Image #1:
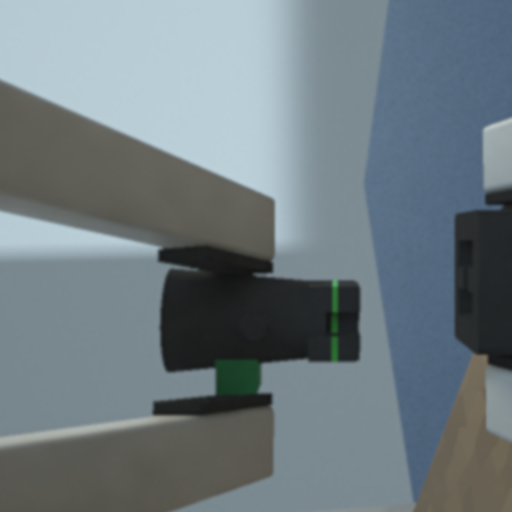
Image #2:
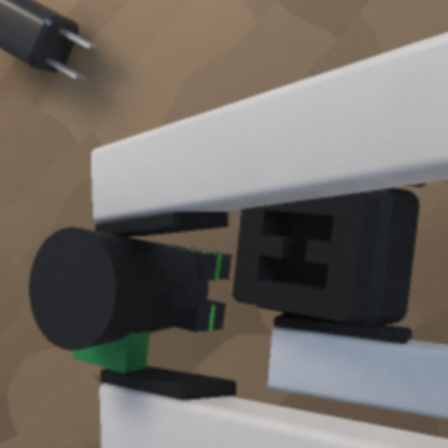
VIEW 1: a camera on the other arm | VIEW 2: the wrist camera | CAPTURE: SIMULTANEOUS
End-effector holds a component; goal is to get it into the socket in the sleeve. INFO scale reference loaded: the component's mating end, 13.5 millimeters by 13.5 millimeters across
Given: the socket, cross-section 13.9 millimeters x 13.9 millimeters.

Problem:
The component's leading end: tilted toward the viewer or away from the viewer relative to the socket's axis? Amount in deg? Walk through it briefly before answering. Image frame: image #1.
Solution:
Leading end at x=359, y=319
30 mm back along its center line: x=196, y=319
If it were straight, that would be at x=196, y=319
The difference has a component of 0.0 px away from the viewer
At about 0.99 px/mm, that's 0.0 / 0.99 = 0.0 mm
Its rear end leans asin(0.0 / 30) = 0° that way
So: 0°
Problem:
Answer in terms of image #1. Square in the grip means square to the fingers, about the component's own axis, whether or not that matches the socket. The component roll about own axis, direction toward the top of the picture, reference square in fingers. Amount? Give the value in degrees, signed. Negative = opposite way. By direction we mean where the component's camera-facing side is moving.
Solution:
-10
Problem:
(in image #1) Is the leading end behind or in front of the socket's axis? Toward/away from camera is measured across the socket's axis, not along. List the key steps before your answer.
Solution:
Image #1: leading end at x=359, y=319, socket at x=465, y=278
Image #2: leading end at x=196, y=285, socket at x=294, y=249
Let g be the gap along the axis, d the offset away from image #1's camera, and s the offset downward in image #1
s ≈ 7.3 mm
In image #1 it looks 19.8 mm out along the axis: 0.98 g + 0.18 d - 0.01 s = 19.8
In image #2 it looks 16.5 mm out along the axis: 0.46 g + 0.89 d = 16.5
Solving: g = 18.6 mm, d = 8.9 mm
So: Behind
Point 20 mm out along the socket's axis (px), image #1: x=352, y=278
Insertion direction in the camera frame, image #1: [1.00, 0.00, 0.08]
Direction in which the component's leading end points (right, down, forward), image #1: [1.00, 0.00, 0.08]
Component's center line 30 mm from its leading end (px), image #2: x=89, y=288
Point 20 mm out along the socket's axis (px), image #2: x=238, y=247
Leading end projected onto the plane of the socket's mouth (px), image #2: x=249, y=284
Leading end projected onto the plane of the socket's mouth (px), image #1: x=457, y=318
